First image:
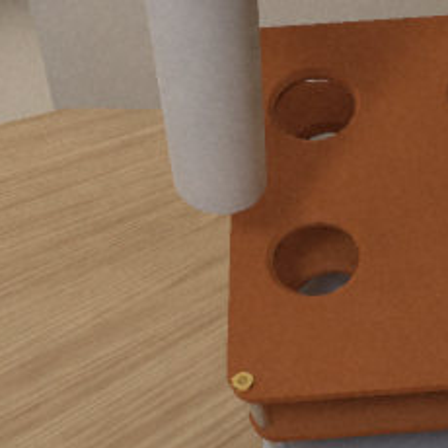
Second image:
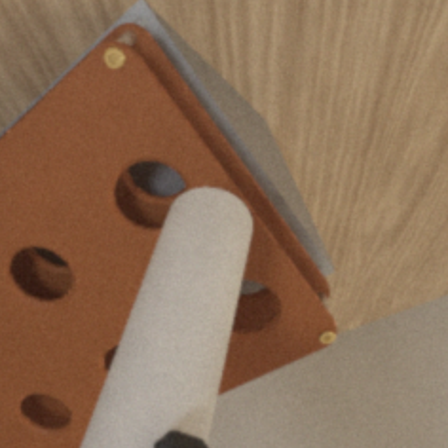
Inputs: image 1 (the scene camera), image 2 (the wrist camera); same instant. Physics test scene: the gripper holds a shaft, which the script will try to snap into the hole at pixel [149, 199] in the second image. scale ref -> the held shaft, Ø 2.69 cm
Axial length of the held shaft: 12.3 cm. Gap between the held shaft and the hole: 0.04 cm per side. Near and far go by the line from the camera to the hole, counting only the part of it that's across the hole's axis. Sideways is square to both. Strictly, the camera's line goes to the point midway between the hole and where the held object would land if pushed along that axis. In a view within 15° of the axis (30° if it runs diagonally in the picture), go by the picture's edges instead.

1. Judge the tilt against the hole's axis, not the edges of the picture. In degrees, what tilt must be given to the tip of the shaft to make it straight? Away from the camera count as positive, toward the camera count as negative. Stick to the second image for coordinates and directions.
+10.3°
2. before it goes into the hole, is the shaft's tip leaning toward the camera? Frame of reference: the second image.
yes
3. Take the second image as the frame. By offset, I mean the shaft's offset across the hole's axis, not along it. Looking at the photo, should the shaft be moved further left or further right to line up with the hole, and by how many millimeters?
Further left, 21.8 mm
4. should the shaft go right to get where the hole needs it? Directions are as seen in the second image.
no
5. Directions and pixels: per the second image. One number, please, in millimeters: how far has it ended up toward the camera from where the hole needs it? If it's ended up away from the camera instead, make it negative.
+11.2 mm
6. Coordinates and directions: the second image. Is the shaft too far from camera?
No
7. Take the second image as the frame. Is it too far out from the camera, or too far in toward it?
Too far in toward the camera, 11.2 mm.
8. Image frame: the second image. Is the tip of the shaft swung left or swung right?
It's swung right.
